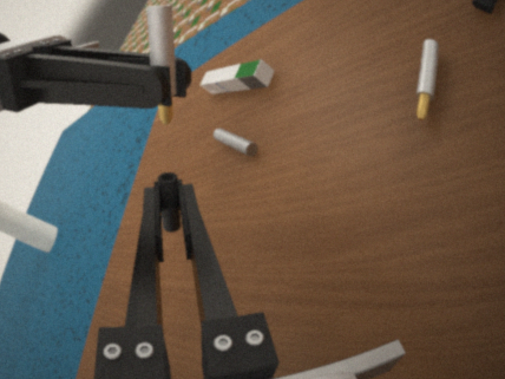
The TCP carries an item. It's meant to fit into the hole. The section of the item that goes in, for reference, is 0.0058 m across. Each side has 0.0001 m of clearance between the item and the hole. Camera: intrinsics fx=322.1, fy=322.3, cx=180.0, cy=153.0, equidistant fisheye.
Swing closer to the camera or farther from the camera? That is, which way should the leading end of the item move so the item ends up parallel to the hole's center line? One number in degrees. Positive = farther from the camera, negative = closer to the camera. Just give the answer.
-0.6
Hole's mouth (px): [167, 176]
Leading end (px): [166, 123]
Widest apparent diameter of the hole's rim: 13 px
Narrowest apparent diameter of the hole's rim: 7 px
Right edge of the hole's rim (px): [174, 176]
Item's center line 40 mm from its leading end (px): [160, 25]
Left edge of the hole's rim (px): [160, 177]
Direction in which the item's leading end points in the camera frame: [0.04, 0.88, 0.48]
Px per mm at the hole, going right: 2.2
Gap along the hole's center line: 27.8 mm
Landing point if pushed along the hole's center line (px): [171, 180]
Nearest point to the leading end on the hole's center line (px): [162, 120]
